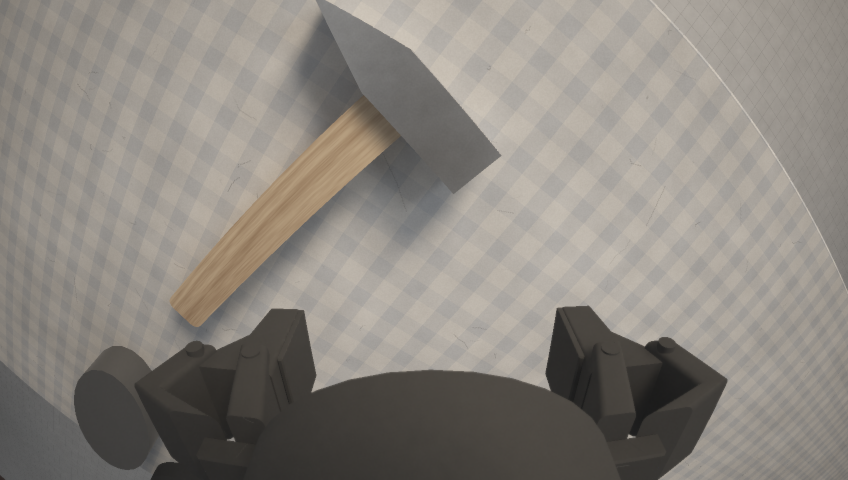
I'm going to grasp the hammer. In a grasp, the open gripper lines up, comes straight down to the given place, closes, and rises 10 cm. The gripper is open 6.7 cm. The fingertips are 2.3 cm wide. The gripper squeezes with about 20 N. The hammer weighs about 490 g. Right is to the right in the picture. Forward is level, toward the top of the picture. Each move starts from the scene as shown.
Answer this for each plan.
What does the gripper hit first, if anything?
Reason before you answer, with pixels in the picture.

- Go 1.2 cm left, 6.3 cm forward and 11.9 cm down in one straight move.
Path of the gripper's tip: (430, 345) to (404, 79)
Height above the table: 11.1 cm to -0.8 cm
After 9.7 cm, a finger hits the hammer at (492, 153).
Answer: The hammer

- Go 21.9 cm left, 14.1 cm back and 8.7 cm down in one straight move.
Path of the gripper's tip: (430, 345) to (130, 406)
Height above the table: 11.1 cm to 2.4 cm
After 25.7 cm, a finger hits the oval plastic block at (108, 409).
Answer: The oval plastic block
